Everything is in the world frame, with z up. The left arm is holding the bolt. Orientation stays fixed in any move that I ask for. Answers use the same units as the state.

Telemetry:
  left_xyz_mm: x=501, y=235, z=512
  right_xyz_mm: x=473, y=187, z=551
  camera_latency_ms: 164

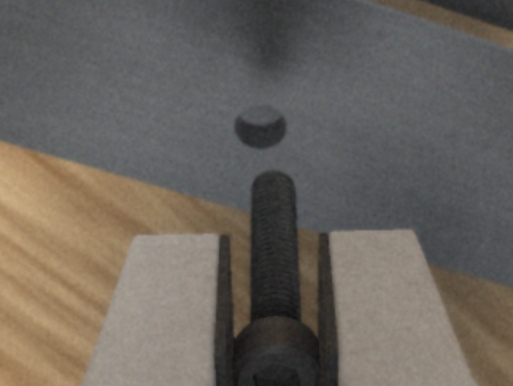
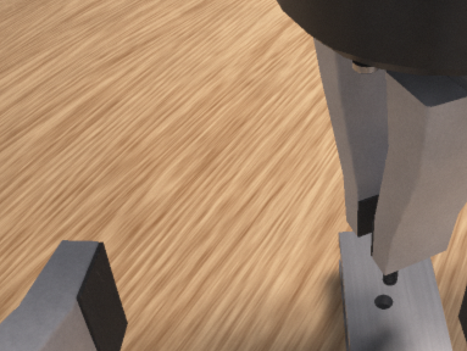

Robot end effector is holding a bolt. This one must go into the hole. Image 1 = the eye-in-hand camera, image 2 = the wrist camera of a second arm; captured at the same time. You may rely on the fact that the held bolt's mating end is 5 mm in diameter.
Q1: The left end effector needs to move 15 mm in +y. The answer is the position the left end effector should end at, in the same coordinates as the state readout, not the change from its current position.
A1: x=501, y=250, z=512
